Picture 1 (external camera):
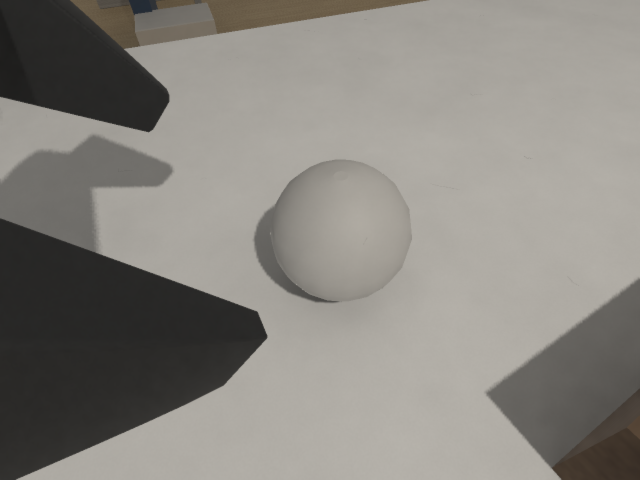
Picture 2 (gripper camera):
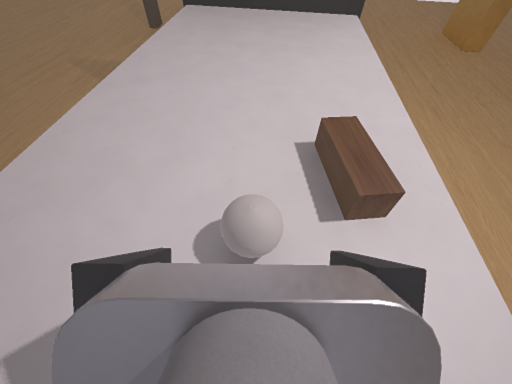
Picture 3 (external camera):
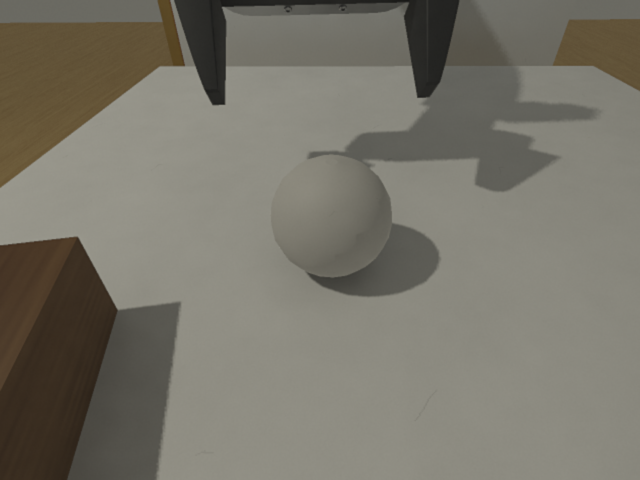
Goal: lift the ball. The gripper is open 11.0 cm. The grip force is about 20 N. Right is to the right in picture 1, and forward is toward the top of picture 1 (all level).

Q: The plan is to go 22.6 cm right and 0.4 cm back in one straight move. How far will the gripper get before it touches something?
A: All the way
